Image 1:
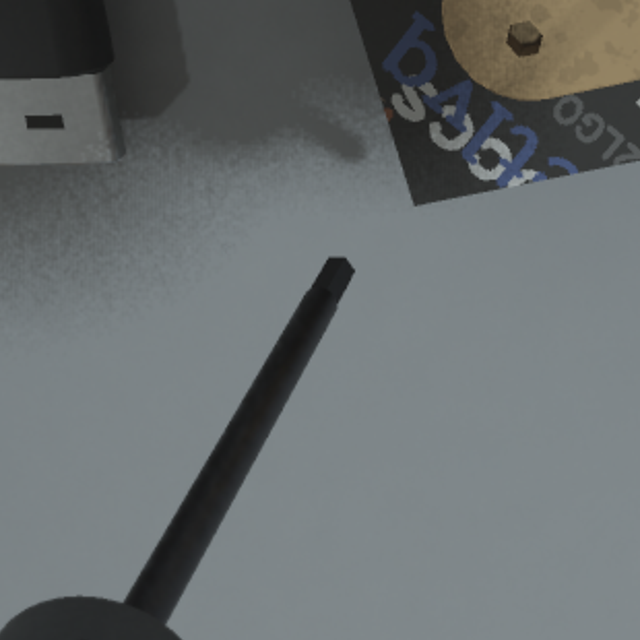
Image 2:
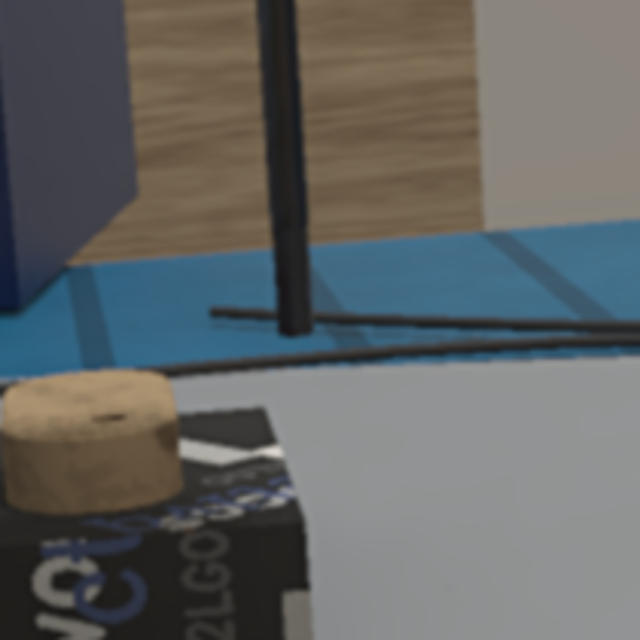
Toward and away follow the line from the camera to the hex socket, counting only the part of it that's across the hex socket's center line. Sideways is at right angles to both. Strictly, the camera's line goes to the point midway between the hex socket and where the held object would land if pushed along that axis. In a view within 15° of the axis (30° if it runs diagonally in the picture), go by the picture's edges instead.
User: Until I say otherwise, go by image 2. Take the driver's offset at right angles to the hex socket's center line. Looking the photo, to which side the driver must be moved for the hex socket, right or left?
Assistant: Left
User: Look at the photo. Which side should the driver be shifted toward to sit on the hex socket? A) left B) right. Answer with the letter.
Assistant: A
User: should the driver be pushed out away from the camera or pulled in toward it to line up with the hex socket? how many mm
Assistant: pushed out away from the camera, 23.9 mm
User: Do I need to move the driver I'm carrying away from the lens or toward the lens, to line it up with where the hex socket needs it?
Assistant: I need to move it away from the lens.
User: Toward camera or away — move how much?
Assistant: 23.9 mm away from the camera.
